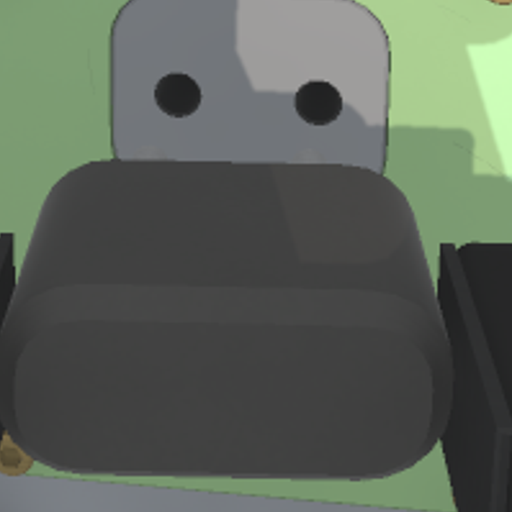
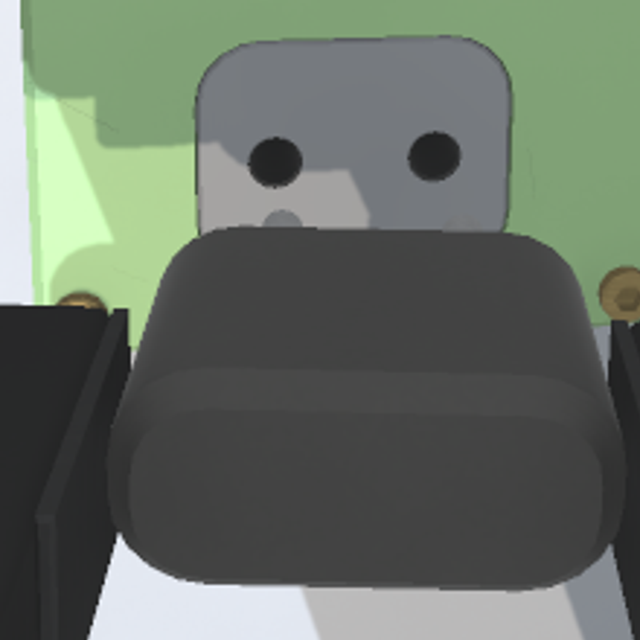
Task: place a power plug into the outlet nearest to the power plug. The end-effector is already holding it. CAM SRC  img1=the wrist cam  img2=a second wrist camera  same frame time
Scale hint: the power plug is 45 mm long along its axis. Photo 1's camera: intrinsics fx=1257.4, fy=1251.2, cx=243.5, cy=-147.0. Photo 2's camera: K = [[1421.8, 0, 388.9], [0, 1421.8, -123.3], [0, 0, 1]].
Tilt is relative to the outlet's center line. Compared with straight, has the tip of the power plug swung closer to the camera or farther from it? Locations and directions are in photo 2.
farther

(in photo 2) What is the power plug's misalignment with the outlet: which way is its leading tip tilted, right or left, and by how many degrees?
Right, 6 degrees
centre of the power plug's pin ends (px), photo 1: [229, 162]
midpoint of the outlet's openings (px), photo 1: [247, 99]
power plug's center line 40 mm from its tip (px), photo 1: [224, 361]
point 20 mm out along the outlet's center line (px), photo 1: [228, 163]
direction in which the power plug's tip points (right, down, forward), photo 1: [0.00, -0.20, 0.98]
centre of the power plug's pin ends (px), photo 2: [372, 229]
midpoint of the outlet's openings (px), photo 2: [355, 159]
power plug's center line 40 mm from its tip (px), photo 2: [367, 455]
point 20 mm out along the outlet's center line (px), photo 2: [373, 235]
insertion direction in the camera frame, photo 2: [-0.12, -0.21, 0.97]
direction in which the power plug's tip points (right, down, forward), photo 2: [0.00, -0.20, 0.98]
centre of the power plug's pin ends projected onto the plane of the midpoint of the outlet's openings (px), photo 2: [355, 157]
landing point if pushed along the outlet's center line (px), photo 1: [247, 101]
